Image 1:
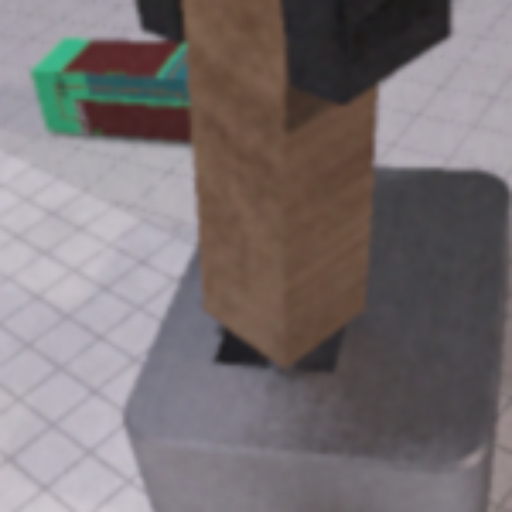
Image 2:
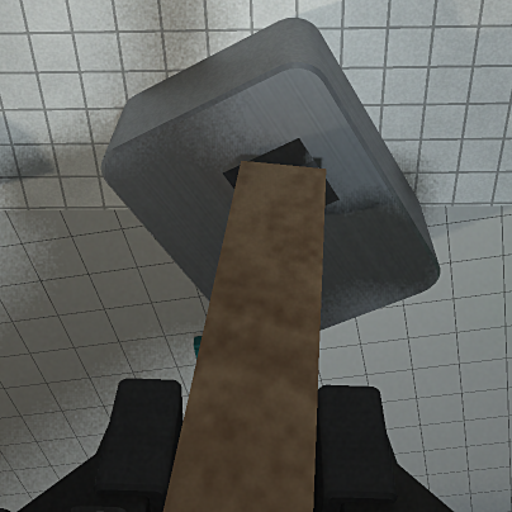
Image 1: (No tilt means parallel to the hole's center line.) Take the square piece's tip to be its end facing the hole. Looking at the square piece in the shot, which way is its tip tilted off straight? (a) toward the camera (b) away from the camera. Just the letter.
b

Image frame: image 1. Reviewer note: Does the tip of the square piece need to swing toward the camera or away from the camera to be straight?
The tip needs to swing 2° toward the camera.

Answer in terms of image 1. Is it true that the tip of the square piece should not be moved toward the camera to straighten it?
No

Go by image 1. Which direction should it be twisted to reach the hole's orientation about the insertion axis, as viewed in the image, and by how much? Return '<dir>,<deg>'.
counterclockwise,32

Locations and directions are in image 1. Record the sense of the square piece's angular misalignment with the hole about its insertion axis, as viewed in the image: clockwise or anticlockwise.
clockwise

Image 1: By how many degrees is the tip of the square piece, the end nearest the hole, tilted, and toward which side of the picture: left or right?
6° to the left
